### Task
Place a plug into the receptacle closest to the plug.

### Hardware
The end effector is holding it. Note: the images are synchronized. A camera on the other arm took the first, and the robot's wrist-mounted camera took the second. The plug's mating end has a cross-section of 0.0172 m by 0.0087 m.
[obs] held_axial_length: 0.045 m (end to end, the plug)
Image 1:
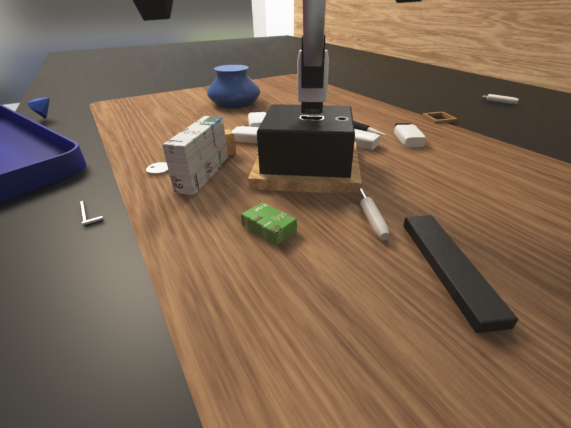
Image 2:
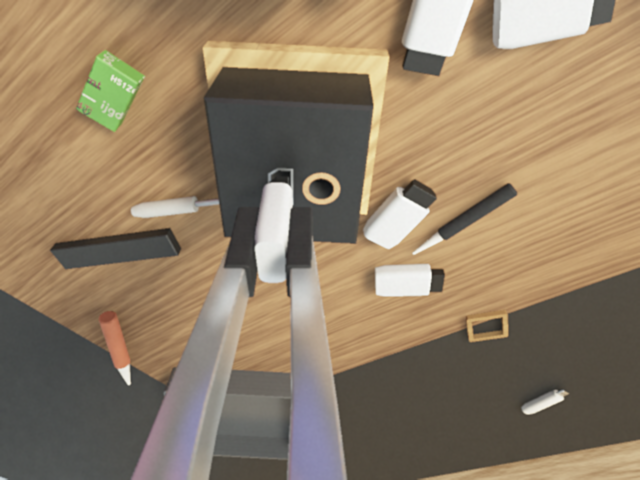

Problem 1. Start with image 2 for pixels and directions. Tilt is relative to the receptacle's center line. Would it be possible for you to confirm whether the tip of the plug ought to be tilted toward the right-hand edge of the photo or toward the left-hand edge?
It ought to be tilted toward the right-hand edge.
